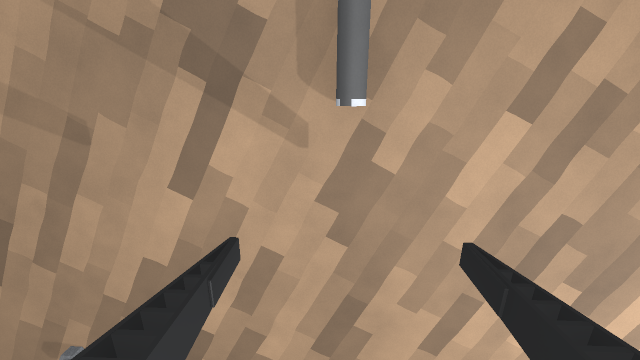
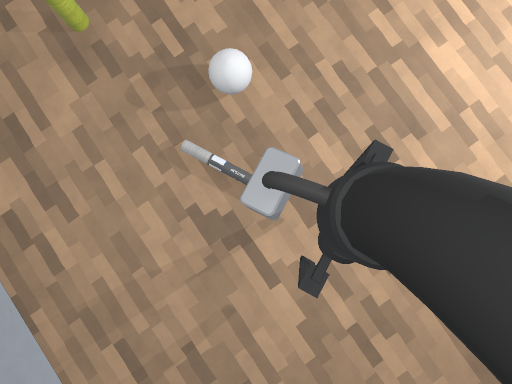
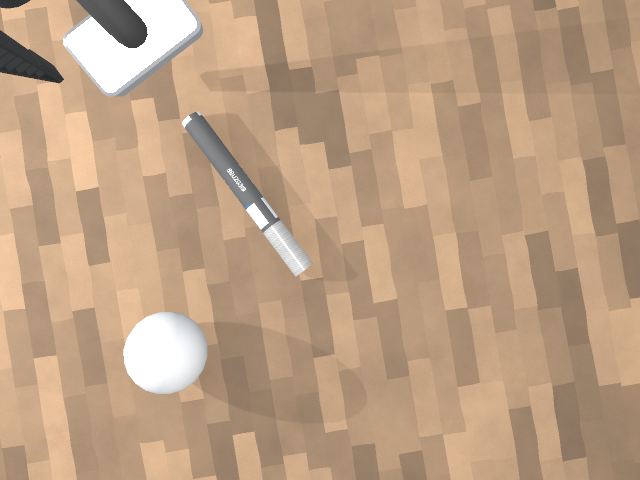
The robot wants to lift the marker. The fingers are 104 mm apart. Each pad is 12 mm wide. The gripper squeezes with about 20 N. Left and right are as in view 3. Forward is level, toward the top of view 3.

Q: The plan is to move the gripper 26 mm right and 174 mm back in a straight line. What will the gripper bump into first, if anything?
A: Nothing
